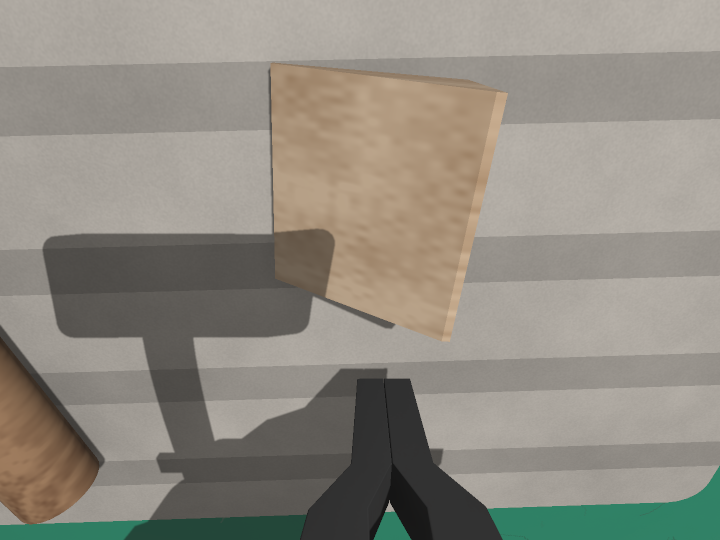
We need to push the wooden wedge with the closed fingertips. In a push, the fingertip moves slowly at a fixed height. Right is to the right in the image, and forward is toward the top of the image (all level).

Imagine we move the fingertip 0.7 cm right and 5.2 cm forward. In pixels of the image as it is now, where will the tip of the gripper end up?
(417, 247)

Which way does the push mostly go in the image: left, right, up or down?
up

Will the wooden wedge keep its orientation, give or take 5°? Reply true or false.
false

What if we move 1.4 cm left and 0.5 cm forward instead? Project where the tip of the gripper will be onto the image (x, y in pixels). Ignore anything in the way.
(336, 387)

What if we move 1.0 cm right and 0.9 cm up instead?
(420, 420)

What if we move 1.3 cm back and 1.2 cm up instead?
(384, 459)

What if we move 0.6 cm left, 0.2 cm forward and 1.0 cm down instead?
(362, 372)

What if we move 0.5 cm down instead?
(381, 385)
